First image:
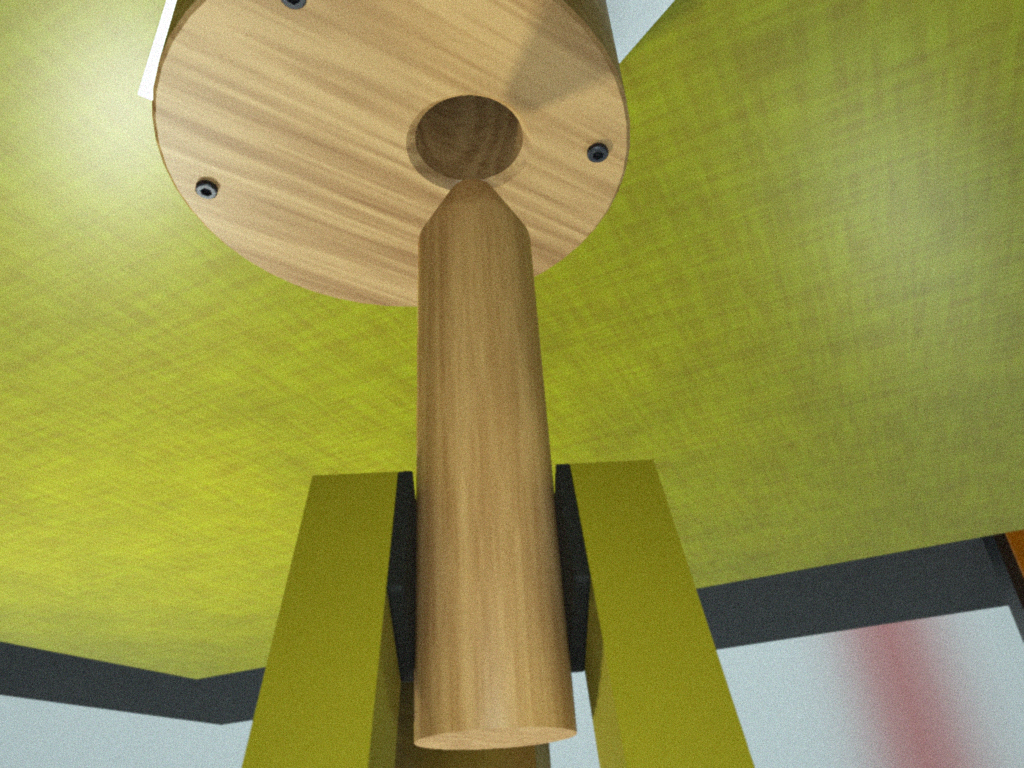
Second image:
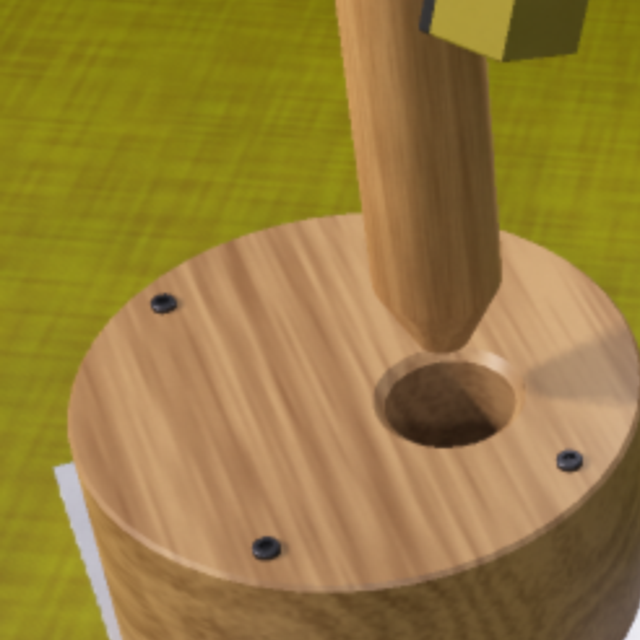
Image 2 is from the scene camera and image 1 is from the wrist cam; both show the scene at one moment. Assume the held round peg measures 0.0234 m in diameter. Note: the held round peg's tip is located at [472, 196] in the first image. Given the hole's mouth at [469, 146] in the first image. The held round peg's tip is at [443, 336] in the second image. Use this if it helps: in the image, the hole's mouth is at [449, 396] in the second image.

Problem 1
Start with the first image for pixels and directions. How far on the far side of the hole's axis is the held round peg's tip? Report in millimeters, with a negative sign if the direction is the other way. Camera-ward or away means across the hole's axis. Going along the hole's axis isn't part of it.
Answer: 0
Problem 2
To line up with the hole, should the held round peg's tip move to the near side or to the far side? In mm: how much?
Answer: 0 mm
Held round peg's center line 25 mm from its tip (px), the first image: [476, 286]
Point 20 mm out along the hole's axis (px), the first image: [472, 210]
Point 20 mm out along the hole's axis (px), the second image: [441, 315]
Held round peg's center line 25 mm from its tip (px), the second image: [432, 229]
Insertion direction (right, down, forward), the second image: [-0.05, 0.71, 0.70]
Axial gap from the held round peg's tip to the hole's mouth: 15 mm
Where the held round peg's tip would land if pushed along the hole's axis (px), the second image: [449, 397]
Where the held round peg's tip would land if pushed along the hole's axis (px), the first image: [470, 147]
